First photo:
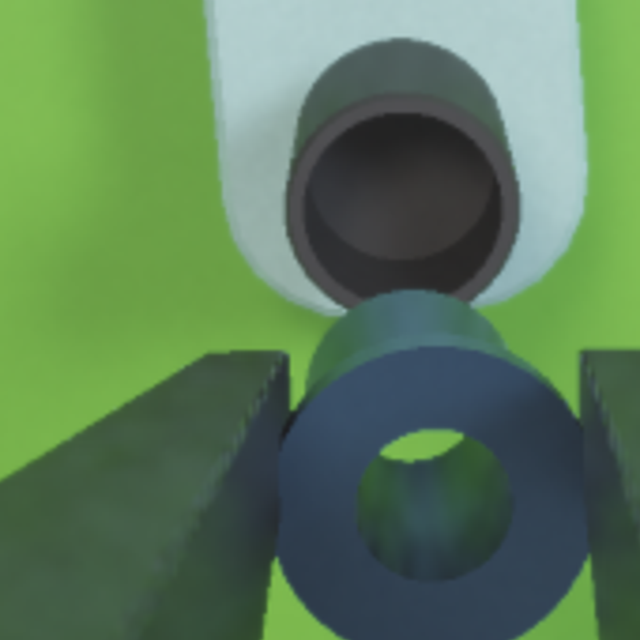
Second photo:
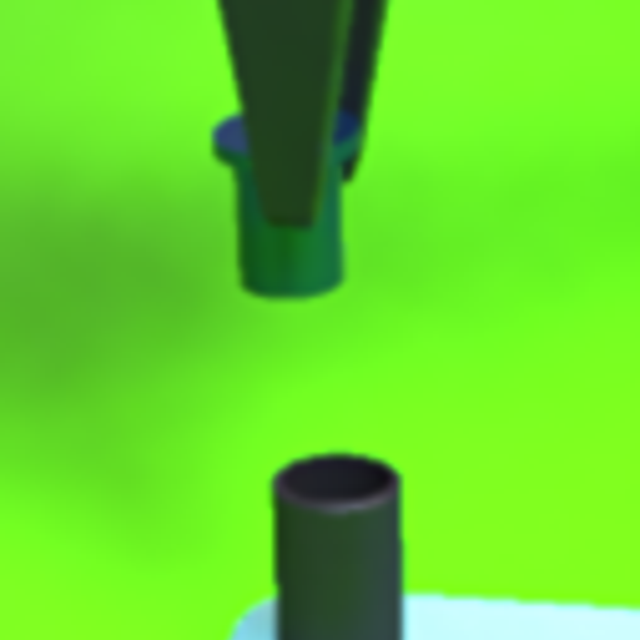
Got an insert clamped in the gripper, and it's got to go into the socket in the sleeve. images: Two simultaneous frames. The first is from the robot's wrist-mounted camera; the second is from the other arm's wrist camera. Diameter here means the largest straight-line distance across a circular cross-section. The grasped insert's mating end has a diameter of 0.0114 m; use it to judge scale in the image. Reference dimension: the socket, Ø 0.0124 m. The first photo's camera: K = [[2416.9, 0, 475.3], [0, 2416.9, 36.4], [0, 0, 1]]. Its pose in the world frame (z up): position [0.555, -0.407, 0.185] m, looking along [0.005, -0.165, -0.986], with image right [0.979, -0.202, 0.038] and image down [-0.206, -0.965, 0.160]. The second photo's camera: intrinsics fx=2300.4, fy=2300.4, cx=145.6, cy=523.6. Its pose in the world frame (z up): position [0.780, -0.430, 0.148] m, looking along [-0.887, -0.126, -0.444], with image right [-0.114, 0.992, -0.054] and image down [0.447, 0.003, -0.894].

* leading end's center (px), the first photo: (411, 394)
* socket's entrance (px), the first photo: (402, 209)
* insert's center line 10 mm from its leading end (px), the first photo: (424, 457)
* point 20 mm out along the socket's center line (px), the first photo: (406, 295)
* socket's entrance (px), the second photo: (336, 478)
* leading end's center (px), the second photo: (291, 279)
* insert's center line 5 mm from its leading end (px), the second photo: (289, 235)
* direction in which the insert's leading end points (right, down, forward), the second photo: [0.07, 0.87, 0.49]
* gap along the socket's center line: 23.3 mm
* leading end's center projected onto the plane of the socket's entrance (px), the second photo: (297, 475)
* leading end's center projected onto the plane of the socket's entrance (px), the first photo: (406, 279)
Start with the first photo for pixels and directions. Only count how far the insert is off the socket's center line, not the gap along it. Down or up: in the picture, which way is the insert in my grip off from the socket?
down
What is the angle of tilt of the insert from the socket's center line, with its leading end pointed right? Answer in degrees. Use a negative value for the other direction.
-3
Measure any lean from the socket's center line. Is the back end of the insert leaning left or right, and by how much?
Right, 3°
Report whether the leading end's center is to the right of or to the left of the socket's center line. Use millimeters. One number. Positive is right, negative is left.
0.2
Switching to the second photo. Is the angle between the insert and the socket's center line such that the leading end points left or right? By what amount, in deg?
1 deg right
